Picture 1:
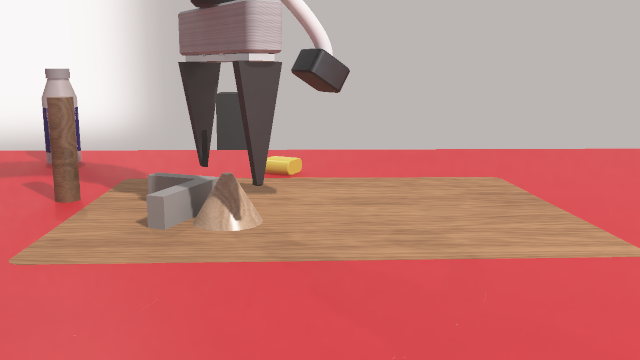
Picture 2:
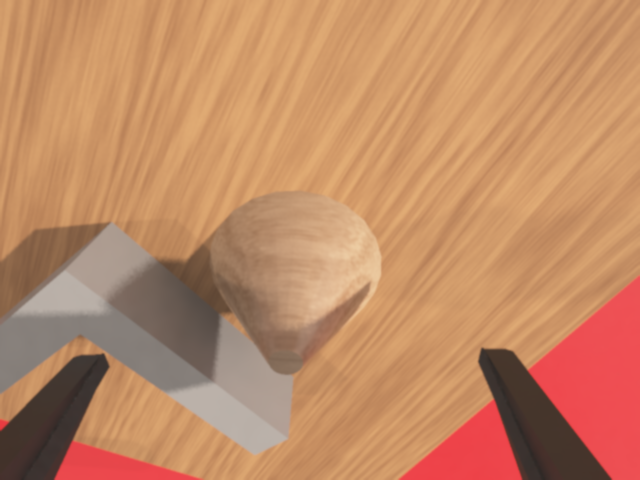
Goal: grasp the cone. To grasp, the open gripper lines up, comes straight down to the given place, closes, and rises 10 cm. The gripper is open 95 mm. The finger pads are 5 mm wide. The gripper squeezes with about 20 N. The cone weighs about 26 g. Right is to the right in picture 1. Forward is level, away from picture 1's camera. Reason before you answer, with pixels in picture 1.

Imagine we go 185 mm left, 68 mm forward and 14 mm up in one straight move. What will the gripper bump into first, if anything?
Path of the gripper's tip: (228, 175) to (43, 145)
Height above the table: 40 mm to 55 mm
After 129 mm, a finger hits the wooden cylinder at (72, 96).
Answer: The wooden cylinder
